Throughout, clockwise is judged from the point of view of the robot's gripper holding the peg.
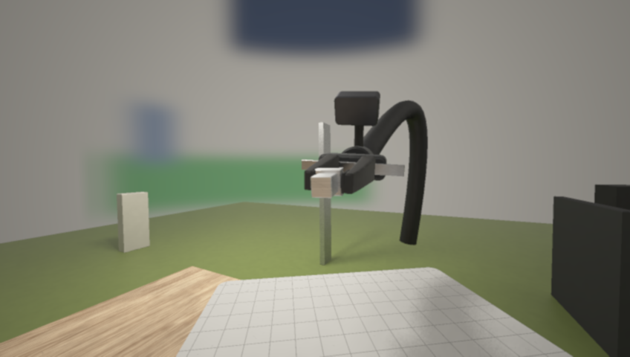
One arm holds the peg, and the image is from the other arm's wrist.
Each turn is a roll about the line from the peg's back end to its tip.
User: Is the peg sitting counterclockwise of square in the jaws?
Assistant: no
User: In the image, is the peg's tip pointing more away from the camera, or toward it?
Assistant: toward
